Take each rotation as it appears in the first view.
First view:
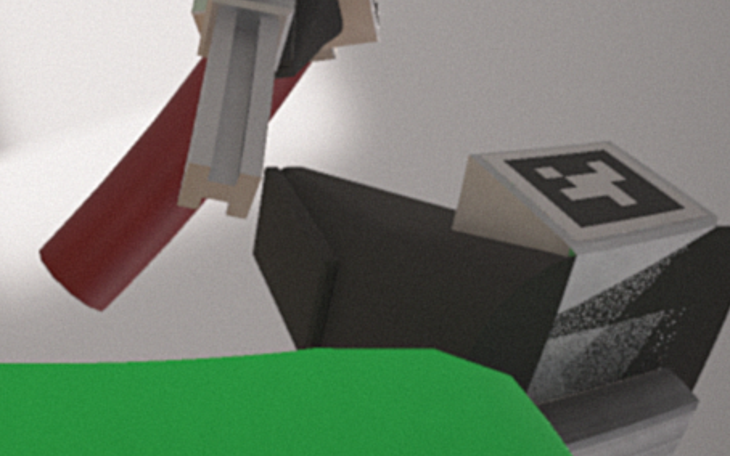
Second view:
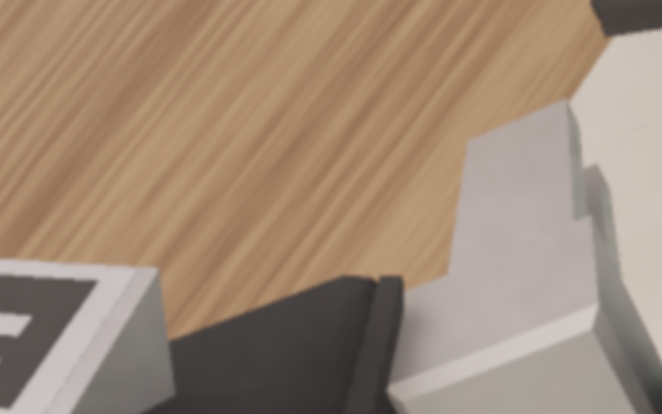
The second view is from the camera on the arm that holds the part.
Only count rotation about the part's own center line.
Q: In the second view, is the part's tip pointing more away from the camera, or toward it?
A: away
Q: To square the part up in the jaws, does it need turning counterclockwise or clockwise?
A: counterclockwise
